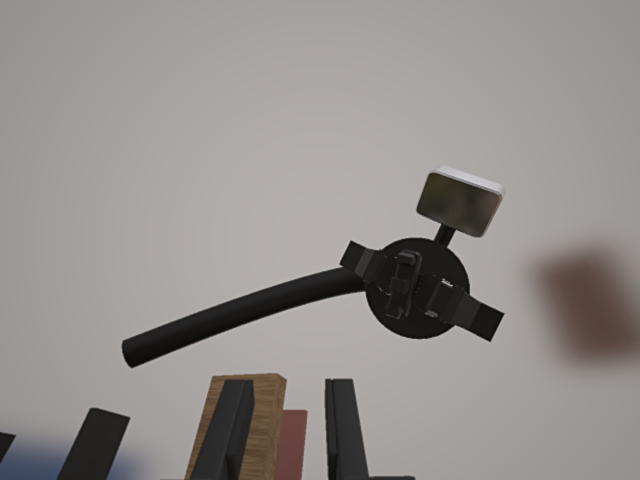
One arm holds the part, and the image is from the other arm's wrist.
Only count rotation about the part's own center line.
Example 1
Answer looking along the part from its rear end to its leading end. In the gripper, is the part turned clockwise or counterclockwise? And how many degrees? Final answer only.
clockwise, 12°
